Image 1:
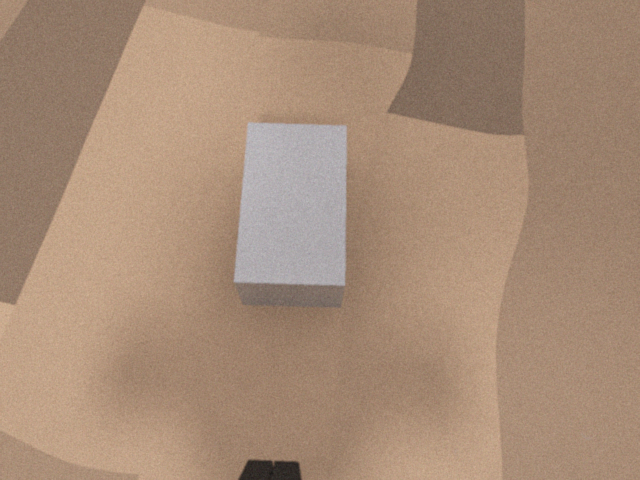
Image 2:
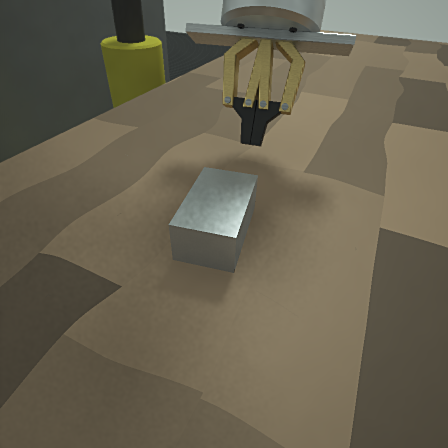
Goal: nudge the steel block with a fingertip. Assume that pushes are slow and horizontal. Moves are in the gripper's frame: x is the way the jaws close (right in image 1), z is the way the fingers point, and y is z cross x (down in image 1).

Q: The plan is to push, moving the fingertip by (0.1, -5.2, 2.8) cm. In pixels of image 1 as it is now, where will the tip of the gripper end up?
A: (289, 274)

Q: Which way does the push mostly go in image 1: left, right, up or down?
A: up

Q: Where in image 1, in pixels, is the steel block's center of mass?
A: (294, 215)

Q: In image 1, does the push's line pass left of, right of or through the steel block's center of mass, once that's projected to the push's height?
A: Through it

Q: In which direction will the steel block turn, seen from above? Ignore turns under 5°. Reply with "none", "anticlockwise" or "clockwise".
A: none
